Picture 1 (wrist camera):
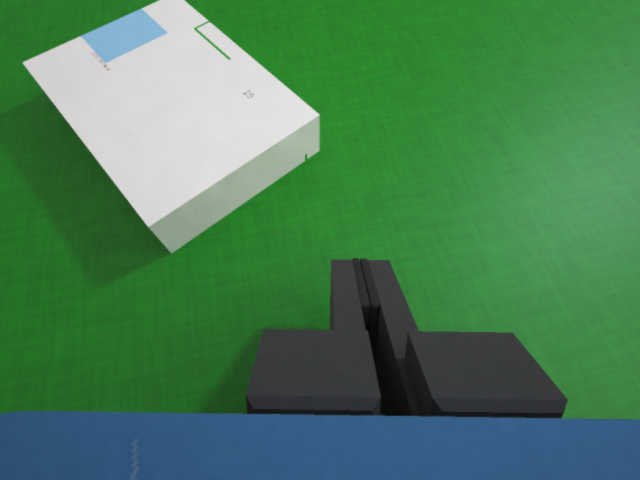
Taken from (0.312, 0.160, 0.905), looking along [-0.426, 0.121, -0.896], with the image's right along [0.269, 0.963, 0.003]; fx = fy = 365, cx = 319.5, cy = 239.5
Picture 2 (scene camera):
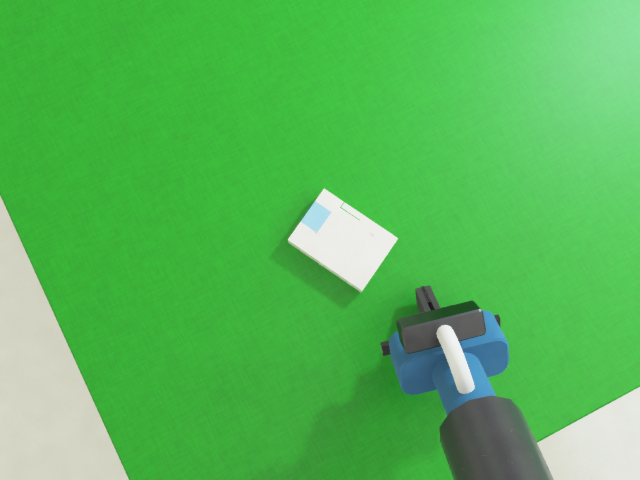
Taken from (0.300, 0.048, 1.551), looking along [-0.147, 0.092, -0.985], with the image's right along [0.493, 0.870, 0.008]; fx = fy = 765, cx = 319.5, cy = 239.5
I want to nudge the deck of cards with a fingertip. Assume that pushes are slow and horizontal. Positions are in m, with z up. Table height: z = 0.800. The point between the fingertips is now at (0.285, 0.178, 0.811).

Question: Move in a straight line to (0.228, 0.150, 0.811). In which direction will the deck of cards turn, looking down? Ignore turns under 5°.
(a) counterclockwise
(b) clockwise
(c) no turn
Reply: c

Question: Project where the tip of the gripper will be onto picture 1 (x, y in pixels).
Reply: (223, 154)

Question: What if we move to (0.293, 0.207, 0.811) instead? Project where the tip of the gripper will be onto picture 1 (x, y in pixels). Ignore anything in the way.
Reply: (469, 295)

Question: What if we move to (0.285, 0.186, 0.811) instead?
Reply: (386, 288)

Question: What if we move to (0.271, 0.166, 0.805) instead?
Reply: (304, 266)

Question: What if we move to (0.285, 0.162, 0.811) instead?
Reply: (300, 310)
